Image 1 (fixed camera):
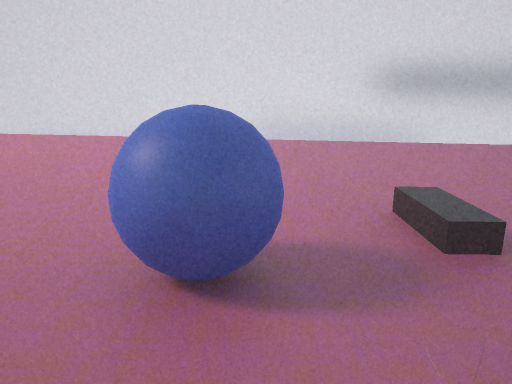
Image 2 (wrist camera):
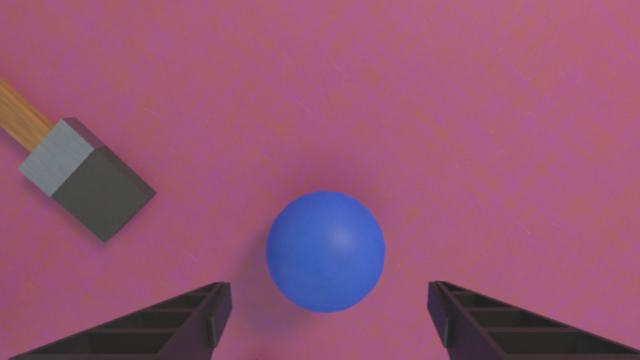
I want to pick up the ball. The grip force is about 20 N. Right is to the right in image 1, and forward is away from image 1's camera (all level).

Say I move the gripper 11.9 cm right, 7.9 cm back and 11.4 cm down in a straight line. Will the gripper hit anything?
No.
